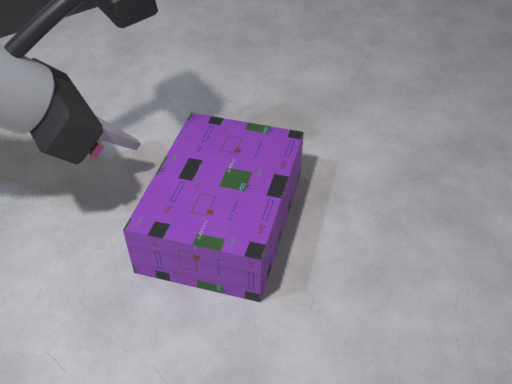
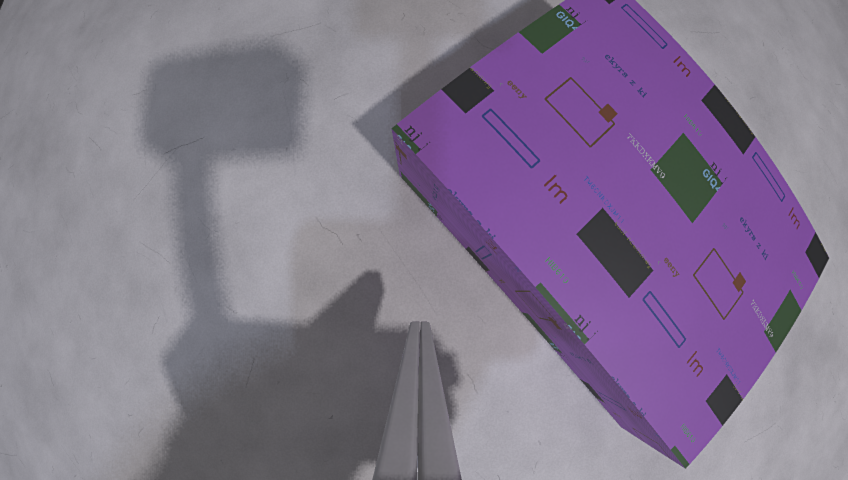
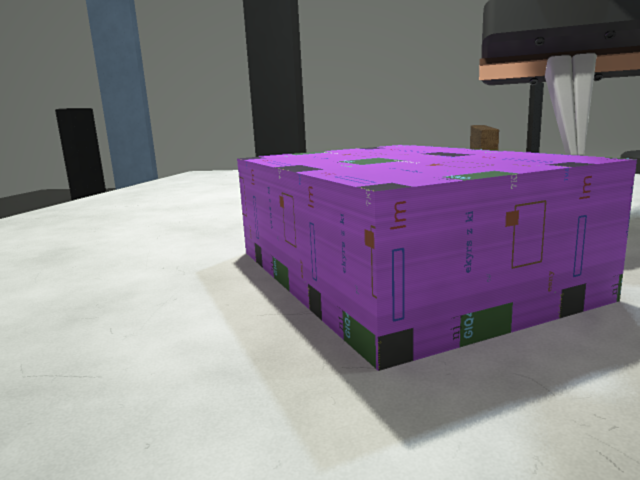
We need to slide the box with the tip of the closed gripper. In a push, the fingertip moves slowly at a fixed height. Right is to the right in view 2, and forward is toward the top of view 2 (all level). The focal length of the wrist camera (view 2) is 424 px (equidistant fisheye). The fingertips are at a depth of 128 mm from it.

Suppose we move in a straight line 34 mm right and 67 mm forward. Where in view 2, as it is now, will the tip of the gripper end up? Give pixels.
(520, 122)

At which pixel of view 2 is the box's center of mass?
(633, 214)

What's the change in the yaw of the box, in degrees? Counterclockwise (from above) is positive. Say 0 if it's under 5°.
-21

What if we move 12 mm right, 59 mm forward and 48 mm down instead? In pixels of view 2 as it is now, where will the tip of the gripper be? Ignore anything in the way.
(447, 180)
